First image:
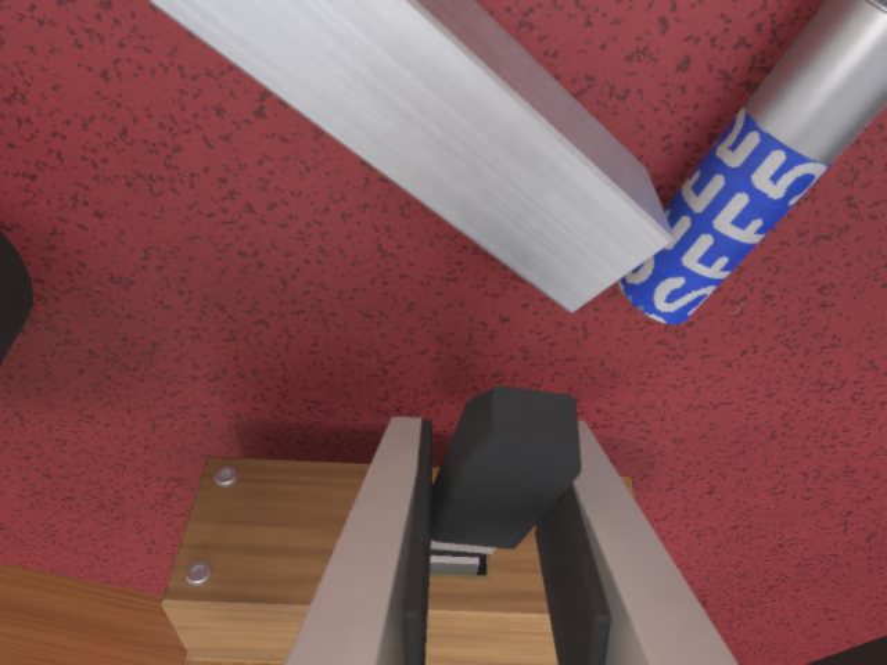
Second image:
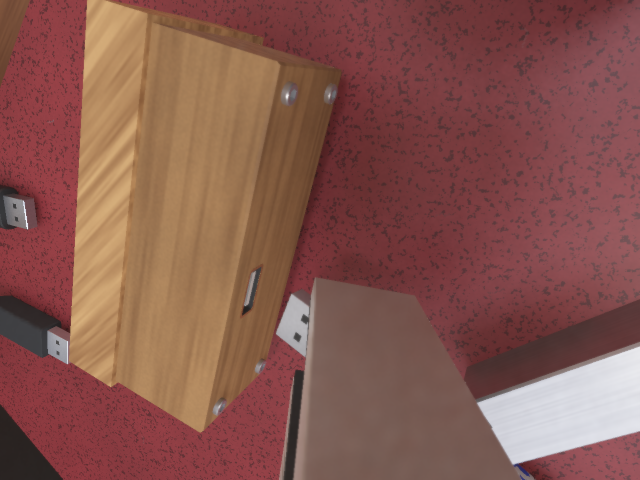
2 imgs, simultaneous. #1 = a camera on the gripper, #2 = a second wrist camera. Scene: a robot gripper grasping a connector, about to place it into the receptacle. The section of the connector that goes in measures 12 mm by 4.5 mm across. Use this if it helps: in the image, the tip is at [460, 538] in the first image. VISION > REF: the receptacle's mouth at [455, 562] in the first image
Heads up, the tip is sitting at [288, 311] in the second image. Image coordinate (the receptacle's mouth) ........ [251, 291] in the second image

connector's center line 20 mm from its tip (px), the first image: [484, 499]
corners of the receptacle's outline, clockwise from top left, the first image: [423, 549], [486, 551], [487, 576], [422, 573]
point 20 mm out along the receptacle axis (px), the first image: [465, 509]
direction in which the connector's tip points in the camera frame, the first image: [-0.17, 0.57, 0.81]
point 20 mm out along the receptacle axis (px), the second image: [324, 326]
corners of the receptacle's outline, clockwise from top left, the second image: [251, 272], [261, 266], [251, 308], [241, 316]
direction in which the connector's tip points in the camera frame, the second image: [-0.77, -0.50, 0.40]
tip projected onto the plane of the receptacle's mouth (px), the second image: [249, 292]
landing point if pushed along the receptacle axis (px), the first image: [454, 565]
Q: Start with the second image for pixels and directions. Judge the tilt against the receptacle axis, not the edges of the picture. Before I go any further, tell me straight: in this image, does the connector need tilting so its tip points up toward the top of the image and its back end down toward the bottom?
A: No
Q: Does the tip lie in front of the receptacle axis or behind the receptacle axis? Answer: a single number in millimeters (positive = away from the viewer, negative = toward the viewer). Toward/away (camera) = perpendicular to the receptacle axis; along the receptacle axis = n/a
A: -0.6
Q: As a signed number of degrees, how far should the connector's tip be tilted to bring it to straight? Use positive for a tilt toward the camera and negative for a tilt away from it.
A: +5°
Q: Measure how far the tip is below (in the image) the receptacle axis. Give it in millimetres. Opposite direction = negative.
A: 0.4
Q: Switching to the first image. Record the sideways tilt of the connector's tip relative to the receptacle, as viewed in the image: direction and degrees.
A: Left, 7°
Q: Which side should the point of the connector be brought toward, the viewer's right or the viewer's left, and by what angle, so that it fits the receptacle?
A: The viewer's right, 7°
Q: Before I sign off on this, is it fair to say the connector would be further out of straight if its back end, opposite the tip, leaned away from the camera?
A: No
